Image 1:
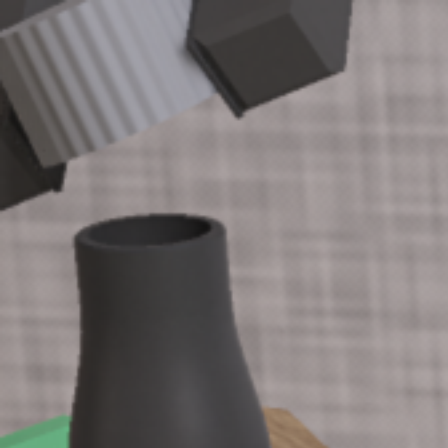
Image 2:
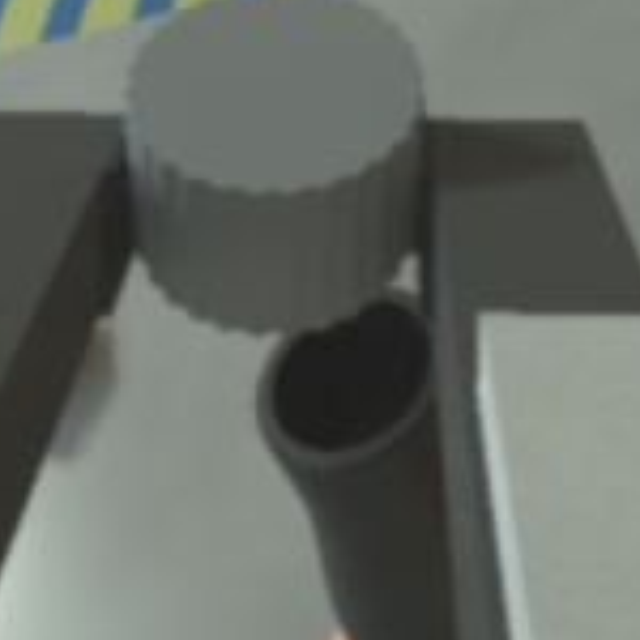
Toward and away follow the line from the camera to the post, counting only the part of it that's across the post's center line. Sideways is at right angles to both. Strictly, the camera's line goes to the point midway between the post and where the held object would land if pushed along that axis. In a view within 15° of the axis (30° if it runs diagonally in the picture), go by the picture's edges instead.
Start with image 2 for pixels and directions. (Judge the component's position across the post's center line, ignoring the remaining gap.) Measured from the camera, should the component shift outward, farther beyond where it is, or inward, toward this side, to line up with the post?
Inward
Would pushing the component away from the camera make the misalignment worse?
Yes
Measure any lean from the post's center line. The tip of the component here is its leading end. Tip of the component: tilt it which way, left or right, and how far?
20° to the right
